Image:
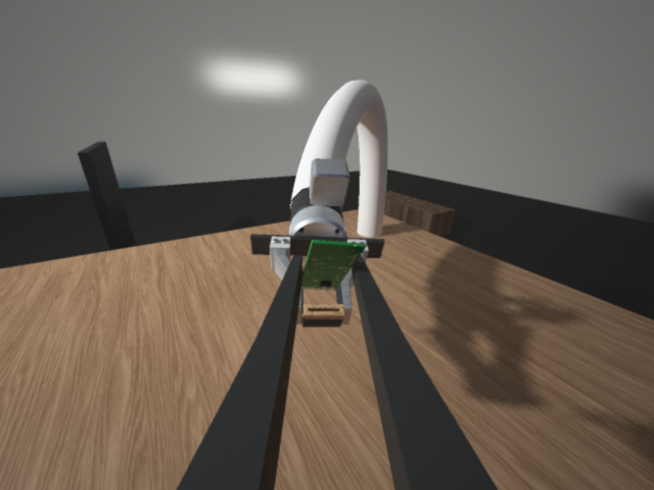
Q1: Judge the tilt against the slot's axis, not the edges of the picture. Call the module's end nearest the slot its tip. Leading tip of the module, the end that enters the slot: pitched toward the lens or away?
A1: Away
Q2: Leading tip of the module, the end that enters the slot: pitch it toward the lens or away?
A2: Toward the lens
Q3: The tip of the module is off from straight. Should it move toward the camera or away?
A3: toward
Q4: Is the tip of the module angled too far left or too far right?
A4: Too far left
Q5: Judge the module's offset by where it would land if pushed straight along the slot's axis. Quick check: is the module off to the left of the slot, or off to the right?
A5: It's off to the left.
